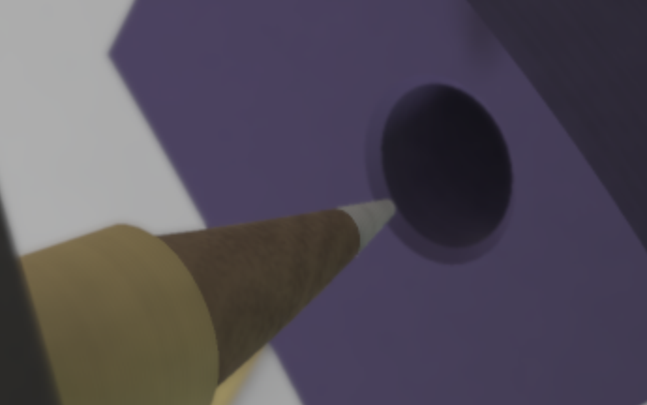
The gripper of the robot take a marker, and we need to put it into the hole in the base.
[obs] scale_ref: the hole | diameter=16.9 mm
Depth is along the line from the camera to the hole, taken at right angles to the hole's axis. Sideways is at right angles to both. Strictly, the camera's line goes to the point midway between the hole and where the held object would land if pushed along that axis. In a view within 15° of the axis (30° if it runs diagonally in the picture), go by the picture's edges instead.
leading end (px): [387, 208]
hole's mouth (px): [436, 171]
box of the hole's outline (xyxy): [373, 87, 505, 252]

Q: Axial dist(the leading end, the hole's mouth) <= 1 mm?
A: no
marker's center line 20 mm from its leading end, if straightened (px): [206, 302]
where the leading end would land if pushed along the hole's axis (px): [470, 157]

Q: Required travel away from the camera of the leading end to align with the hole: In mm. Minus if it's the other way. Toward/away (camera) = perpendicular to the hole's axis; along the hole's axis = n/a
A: +5

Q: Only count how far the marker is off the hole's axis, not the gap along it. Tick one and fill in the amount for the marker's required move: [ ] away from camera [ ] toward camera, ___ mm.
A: Away from camera, 5 mm

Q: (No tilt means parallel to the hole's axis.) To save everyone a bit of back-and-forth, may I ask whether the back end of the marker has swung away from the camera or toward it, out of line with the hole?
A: Toward

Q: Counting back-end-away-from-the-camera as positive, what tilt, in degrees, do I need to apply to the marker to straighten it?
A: 4.7 degrees

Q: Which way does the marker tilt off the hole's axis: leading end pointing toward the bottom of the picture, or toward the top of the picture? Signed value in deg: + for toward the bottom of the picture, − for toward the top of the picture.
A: +0.1

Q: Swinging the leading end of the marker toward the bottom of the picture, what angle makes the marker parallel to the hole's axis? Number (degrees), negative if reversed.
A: -0.1
